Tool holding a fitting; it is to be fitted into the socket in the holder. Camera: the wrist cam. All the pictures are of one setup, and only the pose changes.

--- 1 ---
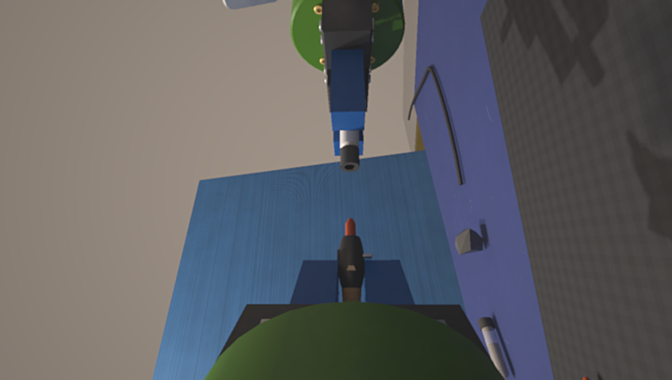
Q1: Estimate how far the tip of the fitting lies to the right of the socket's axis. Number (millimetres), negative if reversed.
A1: 0.0
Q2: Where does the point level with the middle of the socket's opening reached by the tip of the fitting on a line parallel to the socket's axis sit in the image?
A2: x=349, y=167

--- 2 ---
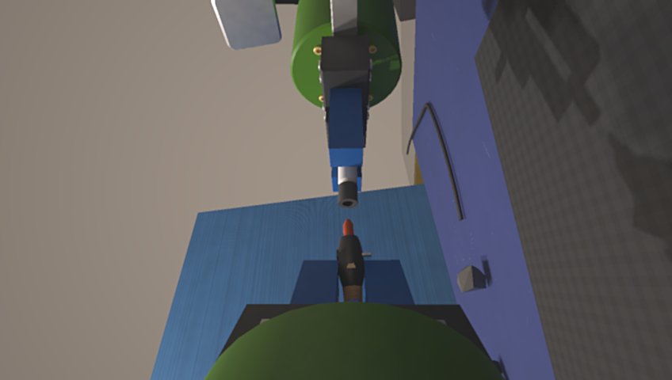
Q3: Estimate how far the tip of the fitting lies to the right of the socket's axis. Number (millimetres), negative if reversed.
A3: -0.1
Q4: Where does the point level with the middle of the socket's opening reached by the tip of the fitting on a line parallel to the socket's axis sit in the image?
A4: x=347, y=202

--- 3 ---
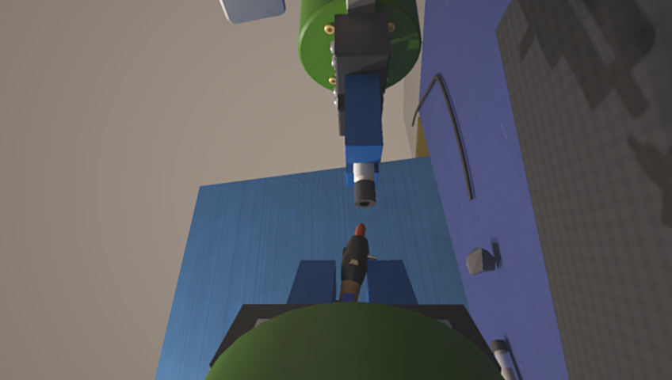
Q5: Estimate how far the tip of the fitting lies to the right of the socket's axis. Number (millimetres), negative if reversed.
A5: -1.6
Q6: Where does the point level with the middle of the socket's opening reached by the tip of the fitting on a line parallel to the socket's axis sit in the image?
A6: x=361, y=212

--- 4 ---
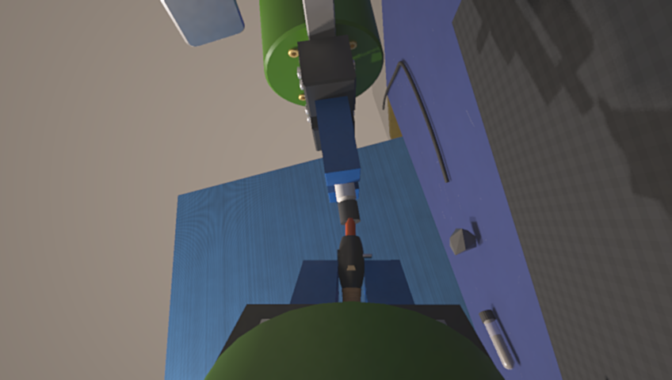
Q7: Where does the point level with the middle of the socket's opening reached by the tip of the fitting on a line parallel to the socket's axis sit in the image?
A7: x=350, y=218

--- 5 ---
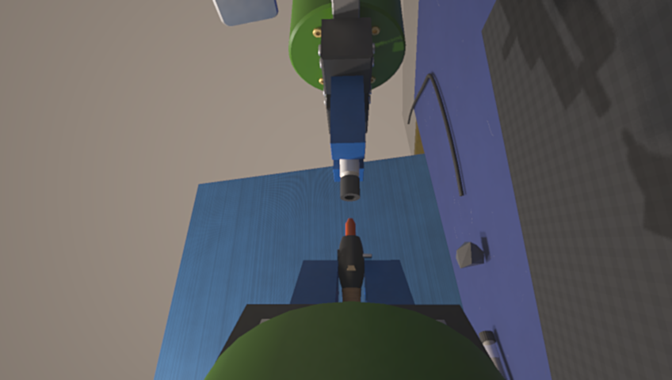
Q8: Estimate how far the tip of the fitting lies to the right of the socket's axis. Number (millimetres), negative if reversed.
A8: 0.0
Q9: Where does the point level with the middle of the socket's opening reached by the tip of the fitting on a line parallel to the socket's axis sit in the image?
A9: x=350, y=194

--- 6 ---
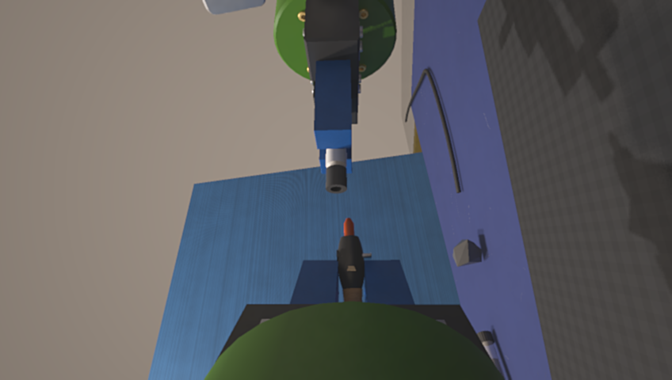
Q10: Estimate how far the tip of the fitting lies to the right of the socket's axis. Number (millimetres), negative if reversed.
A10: 5.0
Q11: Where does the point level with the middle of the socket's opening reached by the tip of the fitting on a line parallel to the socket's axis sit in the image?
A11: x=348, y=195
